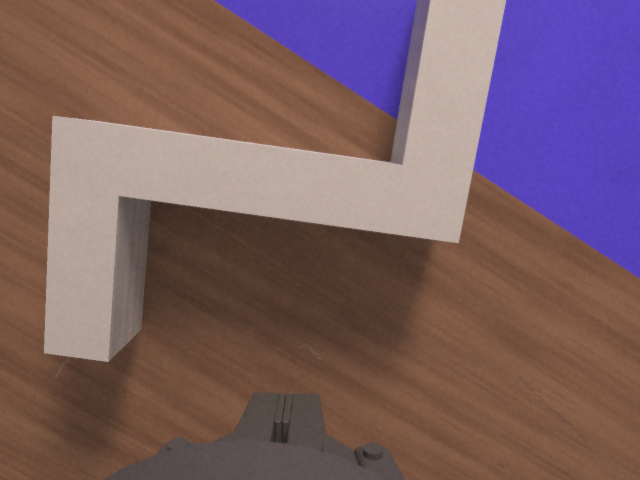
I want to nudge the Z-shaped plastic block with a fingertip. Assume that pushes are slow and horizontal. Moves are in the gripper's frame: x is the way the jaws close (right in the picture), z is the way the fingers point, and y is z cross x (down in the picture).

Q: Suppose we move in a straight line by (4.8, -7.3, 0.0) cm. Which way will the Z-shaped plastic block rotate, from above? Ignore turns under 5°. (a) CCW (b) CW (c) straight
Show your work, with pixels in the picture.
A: The push goes from (286, 422) to (472, 174).
In the picture, it goes mostly up.
The center of mass is at (265, 177).
The push's line passes right of the center of mass.
Pushing up, right of the center of mass, turns it counterclockwise.
Answer: a
